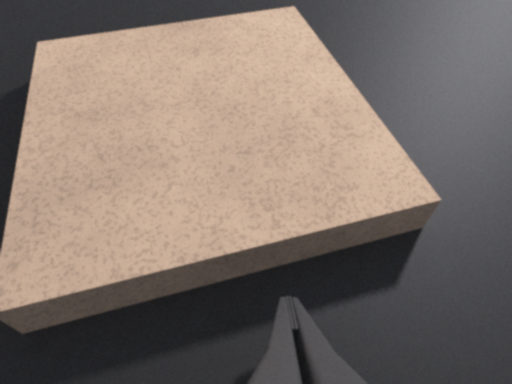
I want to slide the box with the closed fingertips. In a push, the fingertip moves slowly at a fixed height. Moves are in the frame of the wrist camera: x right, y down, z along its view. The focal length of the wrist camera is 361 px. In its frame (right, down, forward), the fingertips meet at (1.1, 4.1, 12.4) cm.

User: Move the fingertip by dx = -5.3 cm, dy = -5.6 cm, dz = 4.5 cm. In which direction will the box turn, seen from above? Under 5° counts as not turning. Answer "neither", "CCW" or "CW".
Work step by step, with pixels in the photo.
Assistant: The push goes from (288, 312) to (166, 160).
In the photo, it goes mostly up.
The center of mass is at (199, 120).
The push's line passes left of the center of mass.
Pushing up, left of the center of mass, turns it clockwise.
Answer: CW

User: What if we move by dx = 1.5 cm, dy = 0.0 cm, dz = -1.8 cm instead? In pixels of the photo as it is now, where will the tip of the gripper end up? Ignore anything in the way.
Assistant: (345, 333)
